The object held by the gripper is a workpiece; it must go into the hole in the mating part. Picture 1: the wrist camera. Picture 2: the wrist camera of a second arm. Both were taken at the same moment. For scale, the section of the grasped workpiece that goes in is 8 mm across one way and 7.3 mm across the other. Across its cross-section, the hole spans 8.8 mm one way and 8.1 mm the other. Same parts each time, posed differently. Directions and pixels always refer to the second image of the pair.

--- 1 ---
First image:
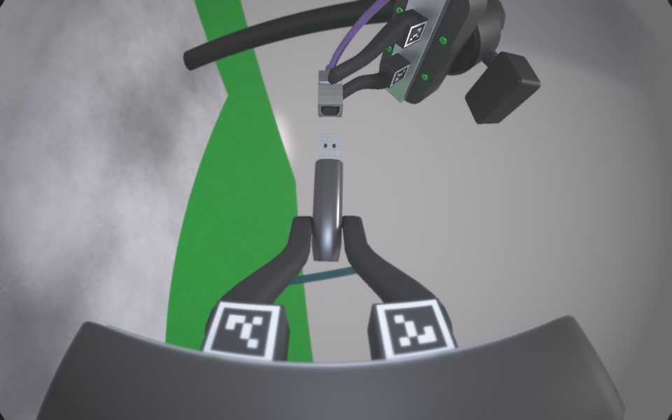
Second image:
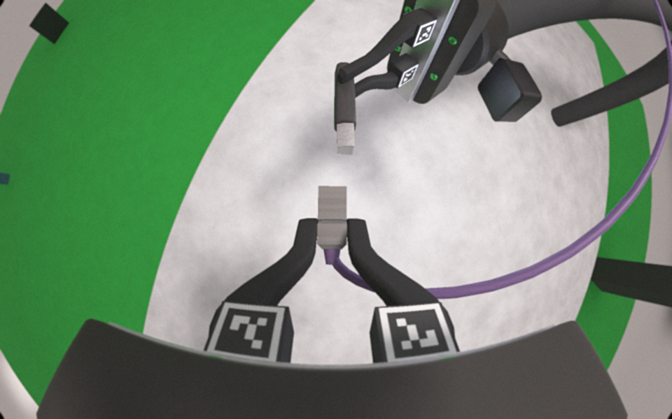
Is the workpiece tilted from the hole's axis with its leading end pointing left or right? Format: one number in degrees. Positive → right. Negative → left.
0
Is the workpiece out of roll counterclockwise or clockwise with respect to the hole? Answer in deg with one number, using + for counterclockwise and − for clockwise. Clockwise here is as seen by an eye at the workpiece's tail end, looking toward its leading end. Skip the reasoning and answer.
0
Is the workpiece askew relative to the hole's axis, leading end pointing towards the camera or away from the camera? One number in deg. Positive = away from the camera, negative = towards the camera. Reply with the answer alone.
-2
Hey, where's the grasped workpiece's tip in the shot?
(345, 150)
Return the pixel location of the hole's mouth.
(332, 190)
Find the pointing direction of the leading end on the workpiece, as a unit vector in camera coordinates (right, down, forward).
[0.00, 0.97, -0.23]

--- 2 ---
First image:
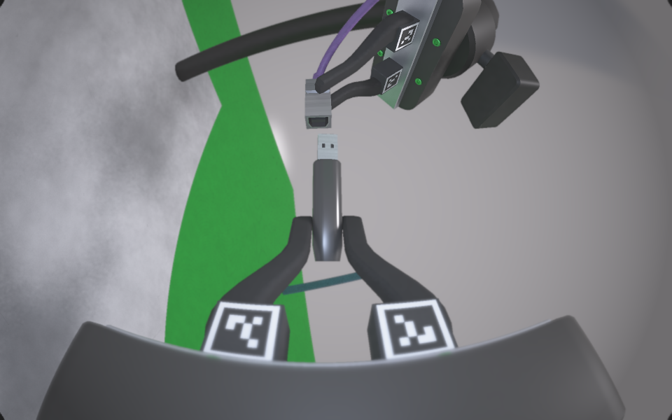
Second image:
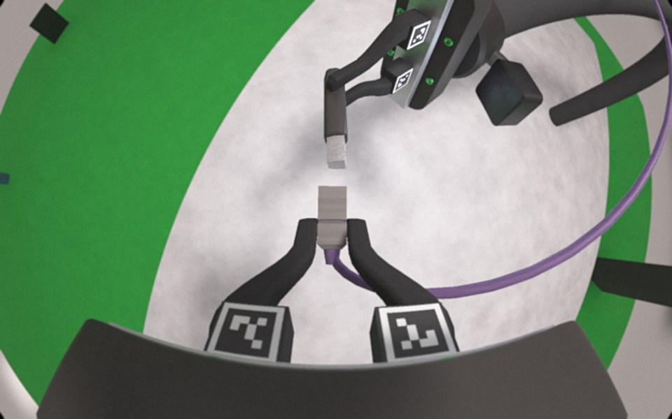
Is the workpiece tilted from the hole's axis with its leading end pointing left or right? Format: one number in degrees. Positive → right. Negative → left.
2
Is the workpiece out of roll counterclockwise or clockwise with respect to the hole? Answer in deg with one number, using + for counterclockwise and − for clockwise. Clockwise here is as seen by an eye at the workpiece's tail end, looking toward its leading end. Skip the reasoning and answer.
-6
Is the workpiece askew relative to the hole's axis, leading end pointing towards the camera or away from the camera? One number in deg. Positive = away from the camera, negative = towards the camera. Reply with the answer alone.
-2
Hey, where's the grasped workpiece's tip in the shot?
(336, 165)
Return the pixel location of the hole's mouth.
(332, 190)
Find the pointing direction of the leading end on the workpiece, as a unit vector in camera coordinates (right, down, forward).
[0.03, 0.97, -0.23]

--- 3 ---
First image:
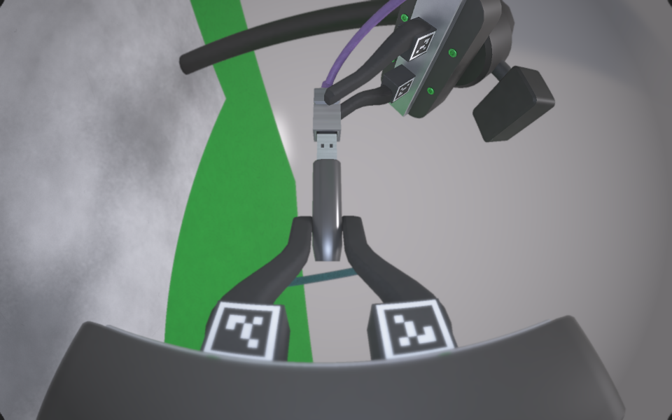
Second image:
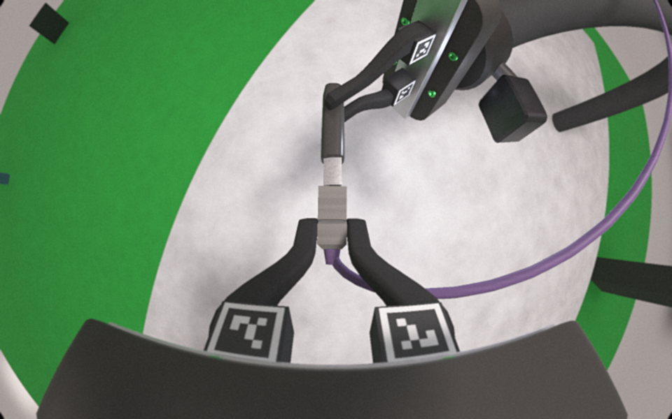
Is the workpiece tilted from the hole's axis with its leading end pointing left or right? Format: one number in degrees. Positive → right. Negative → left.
0
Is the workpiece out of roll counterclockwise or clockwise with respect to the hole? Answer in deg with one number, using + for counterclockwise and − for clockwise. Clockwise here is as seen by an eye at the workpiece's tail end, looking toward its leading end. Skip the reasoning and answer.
0
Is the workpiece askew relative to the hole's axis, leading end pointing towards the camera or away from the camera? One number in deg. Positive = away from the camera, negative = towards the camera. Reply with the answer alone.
0
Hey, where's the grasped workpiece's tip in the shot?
(332, 187)
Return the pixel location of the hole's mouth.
(332, 190)
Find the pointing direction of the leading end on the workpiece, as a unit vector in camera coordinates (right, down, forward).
[0.00, 0.98, -0.20]

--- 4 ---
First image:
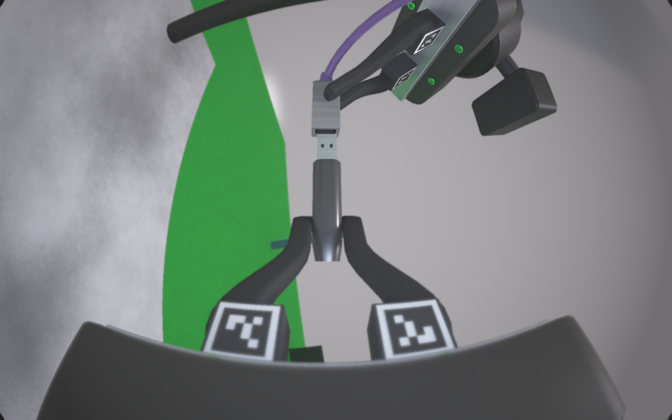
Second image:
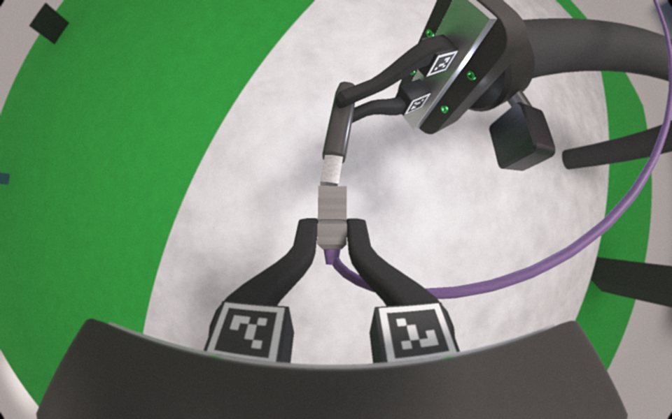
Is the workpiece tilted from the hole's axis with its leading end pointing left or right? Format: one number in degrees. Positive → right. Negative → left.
-9
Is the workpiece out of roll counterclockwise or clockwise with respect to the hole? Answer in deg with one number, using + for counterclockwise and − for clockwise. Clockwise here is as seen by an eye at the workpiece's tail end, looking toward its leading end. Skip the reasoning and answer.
3
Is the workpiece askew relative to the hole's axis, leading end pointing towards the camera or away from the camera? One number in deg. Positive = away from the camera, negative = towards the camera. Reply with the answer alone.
0
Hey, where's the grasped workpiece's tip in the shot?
(328, 185)
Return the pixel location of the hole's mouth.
(332, 190)
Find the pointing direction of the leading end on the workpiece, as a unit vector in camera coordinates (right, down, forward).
[-0.16, 0.97, -0.20]
